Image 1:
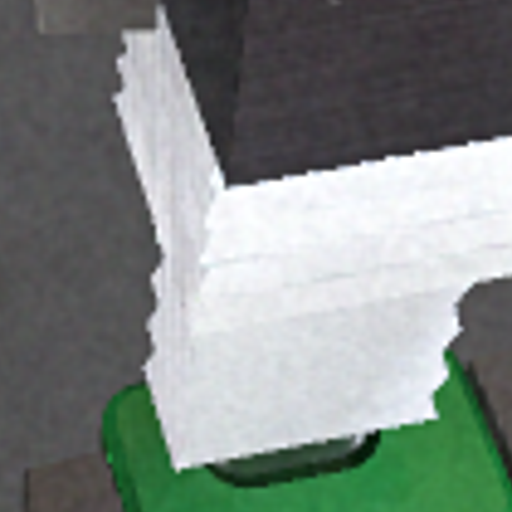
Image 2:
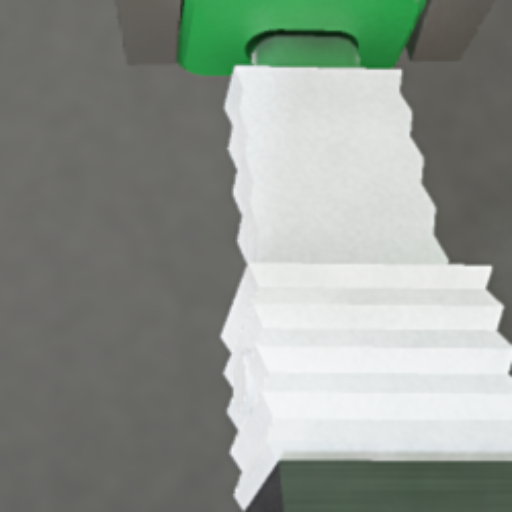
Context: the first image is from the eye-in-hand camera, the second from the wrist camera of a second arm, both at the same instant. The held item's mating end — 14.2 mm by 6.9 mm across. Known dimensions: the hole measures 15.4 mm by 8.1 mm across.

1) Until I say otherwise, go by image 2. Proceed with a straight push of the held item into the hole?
Yes. It's lined up and straight, so slide it straight in.
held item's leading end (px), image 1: (281, 431)
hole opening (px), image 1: (288, 435)
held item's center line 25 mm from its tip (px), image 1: (311, 262)
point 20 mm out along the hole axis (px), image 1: (312, 302)
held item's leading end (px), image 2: (304, 50)
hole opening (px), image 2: (301, 48)
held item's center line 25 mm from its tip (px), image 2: (332, 217)
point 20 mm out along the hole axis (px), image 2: (322, 178)
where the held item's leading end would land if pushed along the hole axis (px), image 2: (304, 49)
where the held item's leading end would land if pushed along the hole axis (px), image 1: (281, 432)

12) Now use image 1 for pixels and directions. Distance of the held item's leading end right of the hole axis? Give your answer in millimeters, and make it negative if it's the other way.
-0.6
